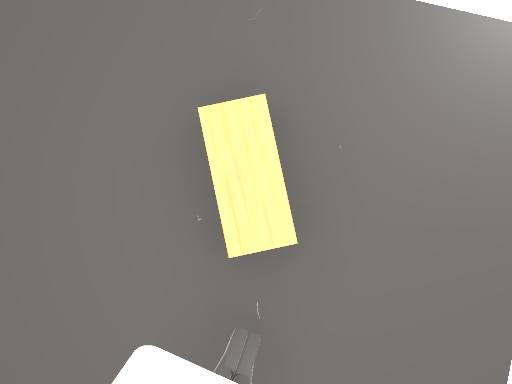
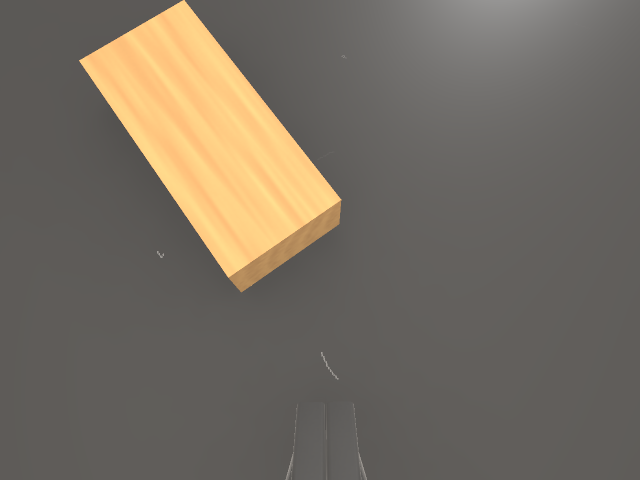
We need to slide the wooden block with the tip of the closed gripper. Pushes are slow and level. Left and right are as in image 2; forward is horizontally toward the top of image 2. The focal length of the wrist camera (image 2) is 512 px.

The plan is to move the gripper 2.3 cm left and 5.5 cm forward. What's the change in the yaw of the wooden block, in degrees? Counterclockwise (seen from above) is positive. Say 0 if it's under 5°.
0

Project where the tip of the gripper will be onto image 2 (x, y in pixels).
(233, 195)
